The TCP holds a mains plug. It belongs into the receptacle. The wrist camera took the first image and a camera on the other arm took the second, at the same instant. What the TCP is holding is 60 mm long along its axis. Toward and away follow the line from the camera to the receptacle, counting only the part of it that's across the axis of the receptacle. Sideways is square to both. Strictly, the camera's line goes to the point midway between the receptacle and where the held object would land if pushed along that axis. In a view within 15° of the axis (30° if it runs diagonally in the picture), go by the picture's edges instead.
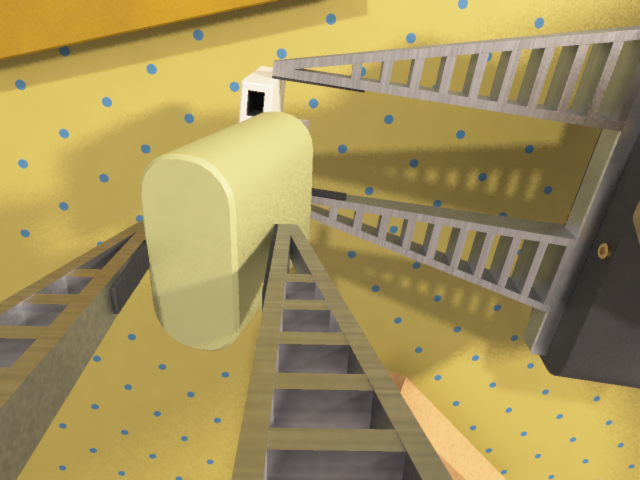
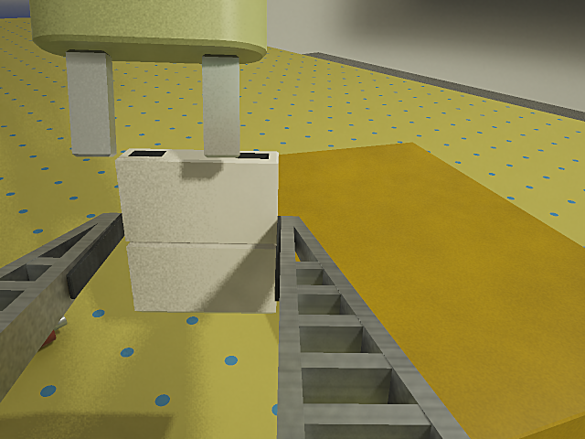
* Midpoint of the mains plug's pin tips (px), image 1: (301, 170)
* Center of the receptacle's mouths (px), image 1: (252, 143)
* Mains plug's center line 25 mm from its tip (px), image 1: (266, 198)
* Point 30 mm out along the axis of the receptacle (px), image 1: (230, 176)
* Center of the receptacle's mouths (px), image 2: (200, 154)
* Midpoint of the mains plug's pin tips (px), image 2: (159, 157)
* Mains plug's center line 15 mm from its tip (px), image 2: (156, 69)
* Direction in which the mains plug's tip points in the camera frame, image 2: [-0.01, 0.99, 0.16]
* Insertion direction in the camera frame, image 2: [-0.03, 0.92, 0.40]
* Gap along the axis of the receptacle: 3.5 mm
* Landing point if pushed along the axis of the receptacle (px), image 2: (161, 175)
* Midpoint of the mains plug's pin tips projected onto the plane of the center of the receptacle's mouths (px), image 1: (302, 166)
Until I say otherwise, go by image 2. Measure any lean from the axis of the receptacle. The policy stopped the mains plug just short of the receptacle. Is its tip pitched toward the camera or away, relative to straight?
Its tip is pitched toward the camera.
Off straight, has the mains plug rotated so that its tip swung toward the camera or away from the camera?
Toward the camera
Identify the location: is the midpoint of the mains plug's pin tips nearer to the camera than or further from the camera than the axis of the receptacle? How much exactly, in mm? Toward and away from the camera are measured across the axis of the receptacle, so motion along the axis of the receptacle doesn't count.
13.3 mm nearer
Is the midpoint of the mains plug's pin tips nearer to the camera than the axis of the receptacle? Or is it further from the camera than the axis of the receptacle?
Nearer
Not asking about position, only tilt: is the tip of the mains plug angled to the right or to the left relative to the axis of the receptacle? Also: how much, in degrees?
2.5° left
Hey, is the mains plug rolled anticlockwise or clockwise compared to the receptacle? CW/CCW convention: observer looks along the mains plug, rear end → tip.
Anticlockwise
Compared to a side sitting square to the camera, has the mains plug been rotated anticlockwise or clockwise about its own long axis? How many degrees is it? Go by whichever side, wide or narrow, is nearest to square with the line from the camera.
9.2° clockwise
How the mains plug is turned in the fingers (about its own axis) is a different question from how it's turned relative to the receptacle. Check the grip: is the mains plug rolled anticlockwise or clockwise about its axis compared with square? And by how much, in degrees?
0.4° clockwise
